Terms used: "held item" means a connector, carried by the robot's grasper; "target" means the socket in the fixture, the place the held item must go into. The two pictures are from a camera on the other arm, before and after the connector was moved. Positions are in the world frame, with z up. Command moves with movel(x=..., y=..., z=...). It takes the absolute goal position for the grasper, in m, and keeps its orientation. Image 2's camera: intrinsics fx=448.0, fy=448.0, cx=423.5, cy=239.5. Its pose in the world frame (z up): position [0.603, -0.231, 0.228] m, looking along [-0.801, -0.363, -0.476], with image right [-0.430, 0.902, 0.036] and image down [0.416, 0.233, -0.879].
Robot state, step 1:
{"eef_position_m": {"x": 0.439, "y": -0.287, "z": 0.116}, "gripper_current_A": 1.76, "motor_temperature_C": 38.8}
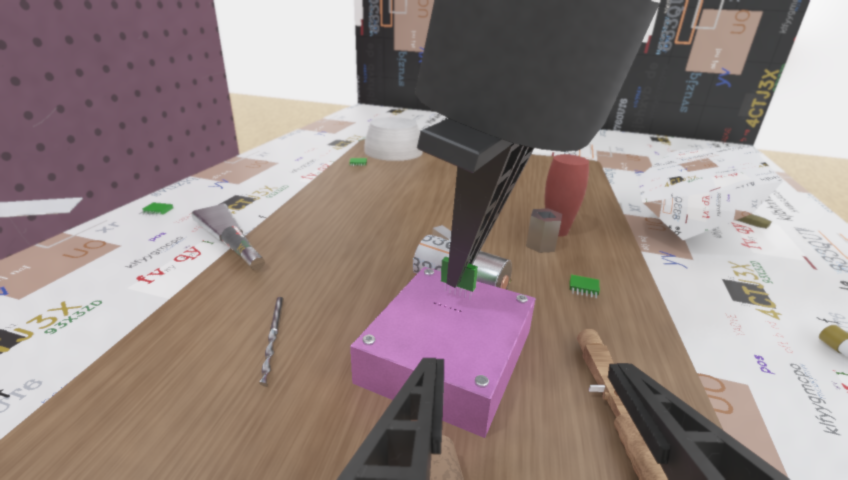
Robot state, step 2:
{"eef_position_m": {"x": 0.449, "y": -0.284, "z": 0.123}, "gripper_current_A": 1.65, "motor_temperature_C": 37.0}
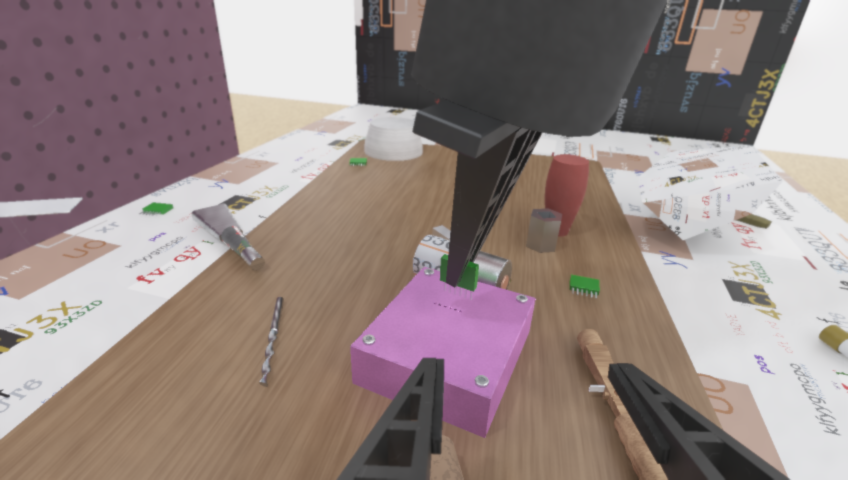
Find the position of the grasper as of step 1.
{"x": 0.439, "y": -0.287, "z": 0.116}
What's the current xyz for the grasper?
{"x": 0.449, "y": -0.284, "z": 0.123}
